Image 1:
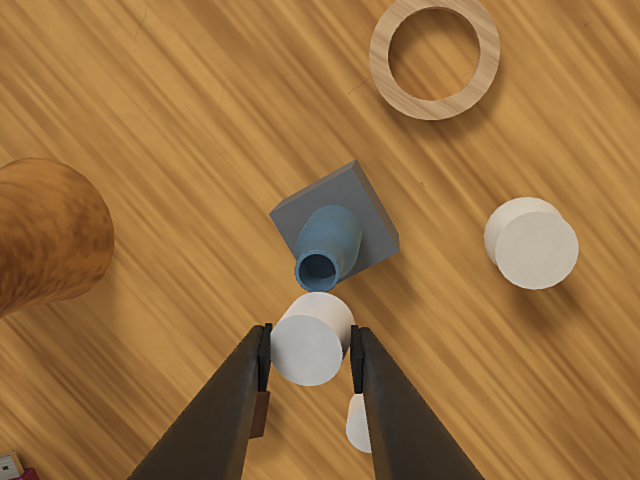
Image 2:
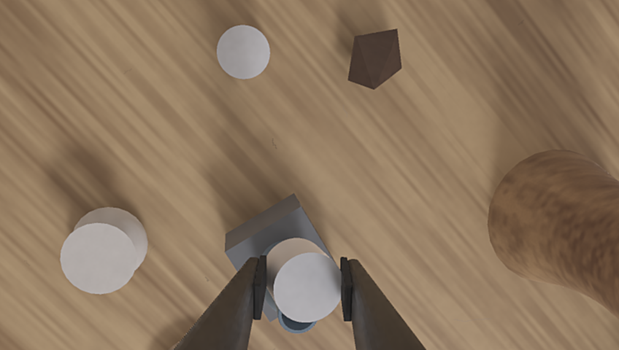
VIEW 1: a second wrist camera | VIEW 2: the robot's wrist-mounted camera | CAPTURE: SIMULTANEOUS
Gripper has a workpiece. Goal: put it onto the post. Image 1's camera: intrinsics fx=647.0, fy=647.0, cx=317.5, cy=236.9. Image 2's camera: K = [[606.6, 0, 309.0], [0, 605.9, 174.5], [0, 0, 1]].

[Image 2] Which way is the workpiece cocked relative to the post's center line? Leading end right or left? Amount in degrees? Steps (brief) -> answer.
Leading end at [294, 269]
10 mm back along its center line: [304, 282]
If it were straight, that would be at [299, 284]
The difference has a component of 5.9 px right
At about 4.54 px/mm, that's 5.9 / 4.54 = 1.3 mm
Its back end leans asin(1.3 / 10) = 7° that way, so its leading end points left
=> left, 7 degrees
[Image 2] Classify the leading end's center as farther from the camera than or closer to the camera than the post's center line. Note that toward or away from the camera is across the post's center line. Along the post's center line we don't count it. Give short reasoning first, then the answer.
Image 2: leading end at [294, 269], post at [298, 314]
Image 1: leading end at [320, 324], post at [317, 272]
Let g be the gap along the axis, d the offset away from image 2's camera, and s the offset to the right in image 2
s ≈ 2.1 mm
In image 2 it looks -10.2 mm out along the axis: 0.4 g + 0.92 d - 0.02 s = -10.2
In image 1 it looks 10.3 mm out along the axis: 0.31 g - 0.76 d + 0.57 s = 10.3
Solving: g = 1.1 mm, d = -11.5 mm
=> closer
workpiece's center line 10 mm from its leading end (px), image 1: [309, 343]
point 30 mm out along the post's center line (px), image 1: [296, 321]
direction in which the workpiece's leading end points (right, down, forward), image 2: [-0.25, -0.13, 0.96]
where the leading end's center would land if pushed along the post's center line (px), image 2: [294, 268]
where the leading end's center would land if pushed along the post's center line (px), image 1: [321, 322]
